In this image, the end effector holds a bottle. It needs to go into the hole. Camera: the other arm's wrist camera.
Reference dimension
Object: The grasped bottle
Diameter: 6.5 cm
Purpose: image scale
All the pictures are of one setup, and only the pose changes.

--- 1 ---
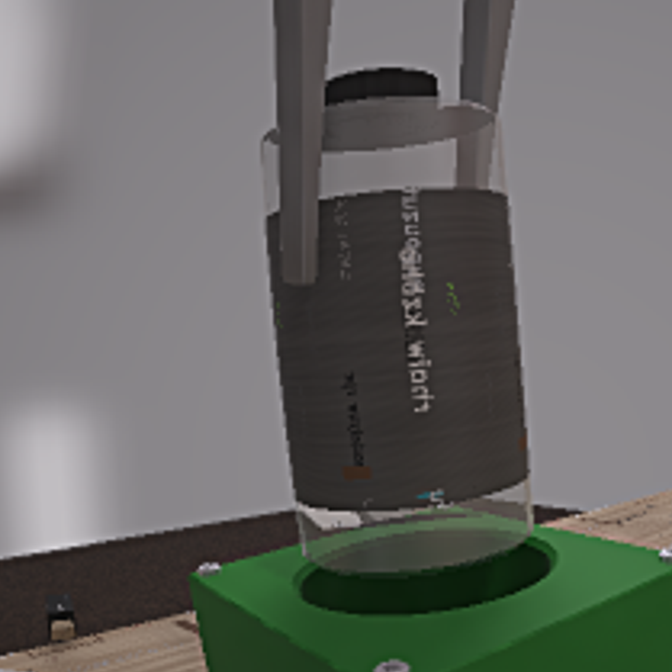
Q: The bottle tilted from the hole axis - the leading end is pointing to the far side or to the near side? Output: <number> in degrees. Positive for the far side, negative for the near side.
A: 0
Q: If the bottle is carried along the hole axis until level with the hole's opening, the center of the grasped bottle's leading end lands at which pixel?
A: x=420, y=562

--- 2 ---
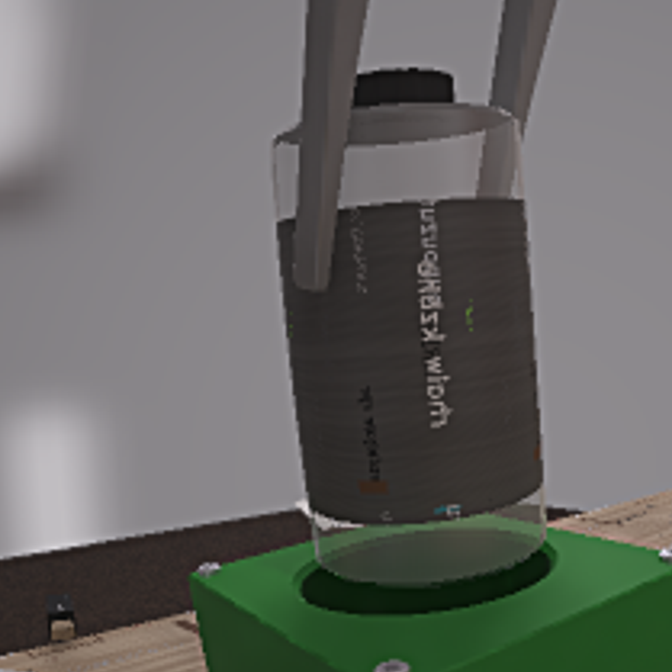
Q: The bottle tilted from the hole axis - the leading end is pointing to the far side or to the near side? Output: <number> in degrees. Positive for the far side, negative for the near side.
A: +3
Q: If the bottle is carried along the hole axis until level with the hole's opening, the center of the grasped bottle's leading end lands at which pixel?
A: x=433, y=560
